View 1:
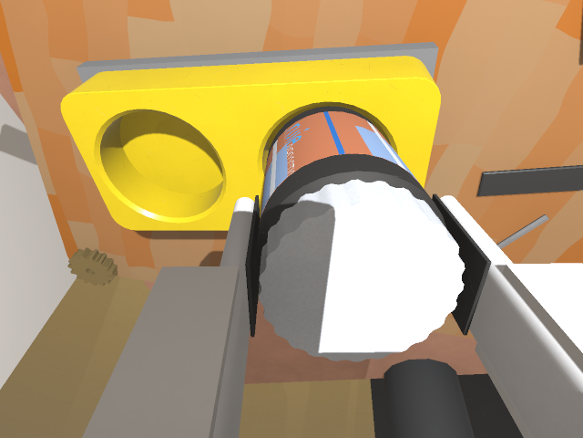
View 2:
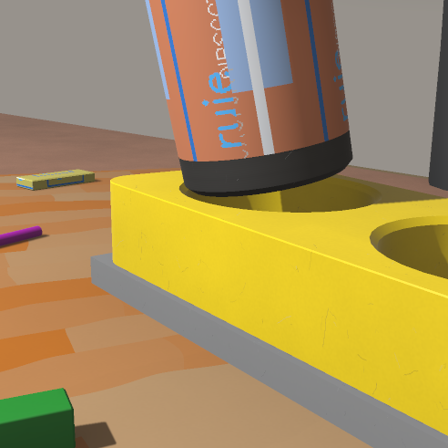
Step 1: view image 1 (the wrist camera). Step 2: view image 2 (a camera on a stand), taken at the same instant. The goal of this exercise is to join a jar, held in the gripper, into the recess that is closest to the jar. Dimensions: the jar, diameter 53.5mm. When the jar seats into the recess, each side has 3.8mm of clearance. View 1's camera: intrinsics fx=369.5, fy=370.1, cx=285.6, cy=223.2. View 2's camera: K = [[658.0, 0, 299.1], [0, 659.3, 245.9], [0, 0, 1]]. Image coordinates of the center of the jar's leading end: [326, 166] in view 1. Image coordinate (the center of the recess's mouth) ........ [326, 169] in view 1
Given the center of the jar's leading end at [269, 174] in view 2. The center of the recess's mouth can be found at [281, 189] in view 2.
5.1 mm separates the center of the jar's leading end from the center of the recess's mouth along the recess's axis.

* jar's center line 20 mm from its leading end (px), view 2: [258, 111]
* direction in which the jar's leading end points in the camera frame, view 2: [0.15, 0.94, 0.31]
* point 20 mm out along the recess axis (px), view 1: [326, 195]
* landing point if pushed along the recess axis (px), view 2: [269, 190]
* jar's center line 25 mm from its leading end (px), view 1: [332, 190]
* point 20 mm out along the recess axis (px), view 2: [283, 126]

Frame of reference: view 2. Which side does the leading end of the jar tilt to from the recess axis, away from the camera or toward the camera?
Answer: away

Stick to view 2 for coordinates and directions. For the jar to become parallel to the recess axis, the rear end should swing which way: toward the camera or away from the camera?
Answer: away
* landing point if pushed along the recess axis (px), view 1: [326, 160]

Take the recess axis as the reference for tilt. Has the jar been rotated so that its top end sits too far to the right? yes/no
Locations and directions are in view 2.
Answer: no

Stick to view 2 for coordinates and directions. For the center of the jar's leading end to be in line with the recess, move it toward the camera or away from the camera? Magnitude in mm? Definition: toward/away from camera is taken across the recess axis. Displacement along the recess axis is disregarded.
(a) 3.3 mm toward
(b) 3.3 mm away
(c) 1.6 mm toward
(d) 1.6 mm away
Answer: b
